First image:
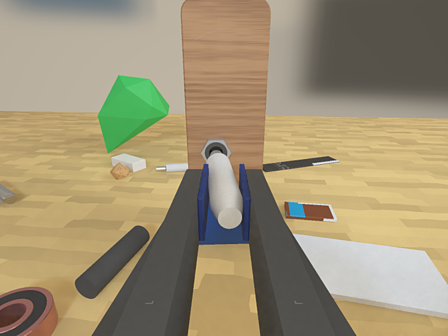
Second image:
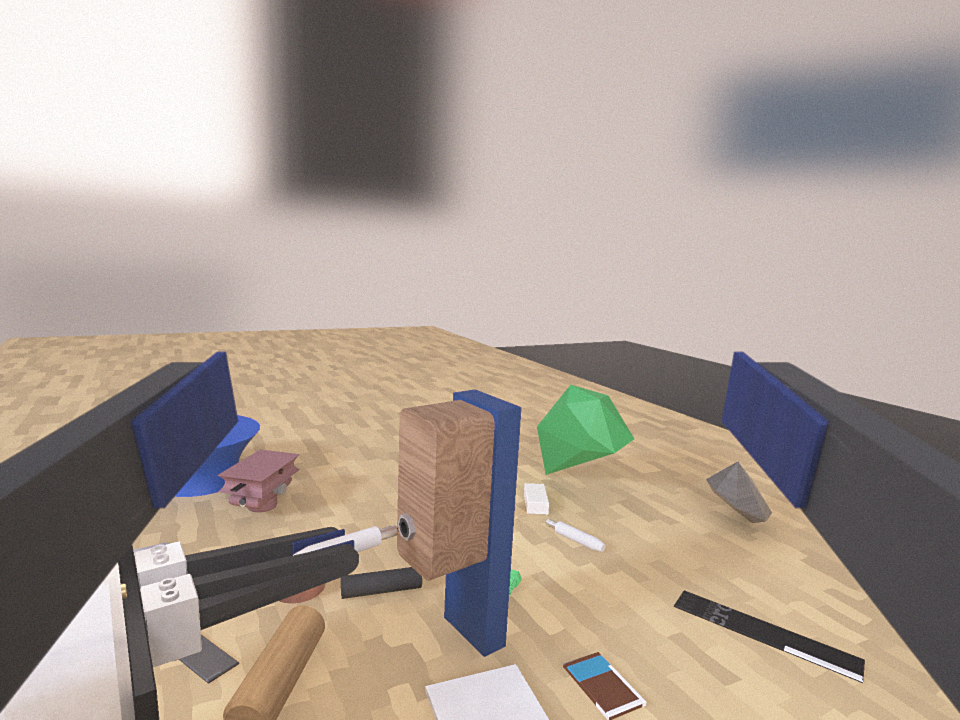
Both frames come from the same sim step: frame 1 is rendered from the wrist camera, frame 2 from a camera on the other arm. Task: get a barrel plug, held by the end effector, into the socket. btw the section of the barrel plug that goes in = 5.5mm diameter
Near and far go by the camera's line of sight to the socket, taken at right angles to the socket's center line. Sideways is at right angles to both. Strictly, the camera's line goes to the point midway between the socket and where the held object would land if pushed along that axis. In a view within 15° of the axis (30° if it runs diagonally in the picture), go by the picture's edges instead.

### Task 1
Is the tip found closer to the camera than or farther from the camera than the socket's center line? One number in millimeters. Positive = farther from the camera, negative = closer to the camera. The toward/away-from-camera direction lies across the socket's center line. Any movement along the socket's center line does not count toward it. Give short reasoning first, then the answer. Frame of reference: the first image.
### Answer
The first image: tip at (216, 155), socket at (216, 153)
The second image: tip at (396, 529), socket at (404, 527)
Let g be the gap along the axis, d the offset away from the first image's camera, and s the offset to the right in the first image
s ≈ 0.0 mm
In the first image it looks 1.2 mm out along the axis: 0.3 g + 0.95 d = 1.2
In the second image it looks 3.9 mm out along the axis: 0.9 g + 0.22 d - 0.38 s = 3.9
Solving: g = 4.4 mm, d = -0.1 mm
=> -0.1
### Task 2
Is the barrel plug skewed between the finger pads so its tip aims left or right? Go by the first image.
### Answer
Left
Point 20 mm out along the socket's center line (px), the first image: (216, 169)
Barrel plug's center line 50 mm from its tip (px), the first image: (229, 215)
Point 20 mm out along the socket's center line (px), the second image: (367, 538)
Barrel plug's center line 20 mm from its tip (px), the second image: (360, 541)
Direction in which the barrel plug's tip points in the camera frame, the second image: [0.76, -0.08, 0.64]
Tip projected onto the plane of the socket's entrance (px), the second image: (404, 527)
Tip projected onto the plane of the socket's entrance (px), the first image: (216, 152)
